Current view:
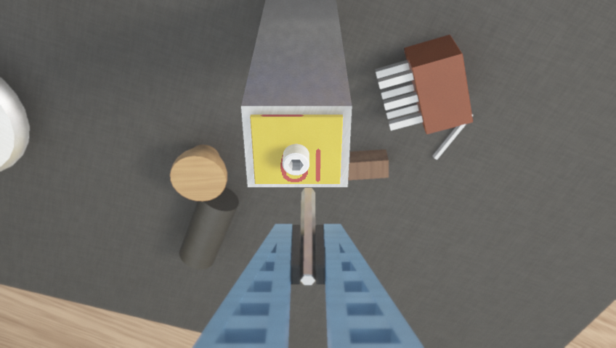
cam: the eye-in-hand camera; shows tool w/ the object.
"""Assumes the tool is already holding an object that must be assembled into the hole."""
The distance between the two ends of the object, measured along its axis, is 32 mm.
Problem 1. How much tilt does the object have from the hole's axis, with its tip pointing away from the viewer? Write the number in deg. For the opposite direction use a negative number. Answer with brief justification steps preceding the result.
Tip at [308, 192]
30 mm back along its center line: [307, 272]
If it were straight, that would be at [308, 272]
The difference has a component of 0.4 px away from the viewer
At about 3.2 px/mm, that's 0.4 / 3.2 = 0.1 mm
Its back end leans asin(0.1 / 30) = 0° that way
Answer: 0
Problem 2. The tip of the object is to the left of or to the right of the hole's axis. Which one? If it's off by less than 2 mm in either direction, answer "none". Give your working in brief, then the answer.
Tip at [308, 192], hole at [295, 165]
Gap along the axis ≈ 13.6 mm
Pushed straight in, it lands at [308, 164]
Its miss has a component of 12.4 px to the right
Scale that way ≈ 3.43 px/mm
Offset = 12.4 / 3.43 = 3.6 mm
Answer: Right
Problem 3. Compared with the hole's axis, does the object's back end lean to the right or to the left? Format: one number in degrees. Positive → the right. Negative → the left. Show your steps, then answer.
Tip at [308, 192]
30 mm back along its center line: [307, 272]
If it were straight, that would be at [308, 272]
The difference has a component of 0.4 px to the left
At about 4.49 px/mm, that's 0.4 / 4.49 = 0.1 mm
Its back end leans asin(0.1 / 30) = 0° that way
Answer: 0
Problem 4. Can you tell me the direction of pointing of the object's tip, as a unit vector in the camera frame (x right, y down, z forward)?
[0.00, -0.57, 0.82]
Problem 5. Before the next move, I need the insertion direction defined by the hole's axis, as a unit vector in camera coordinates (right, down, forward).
[0.00, -0.57, 0.82]
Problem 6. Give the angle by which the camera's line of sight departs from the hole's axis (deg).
34
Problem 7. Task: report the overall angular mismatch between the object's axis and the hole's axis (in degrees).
0
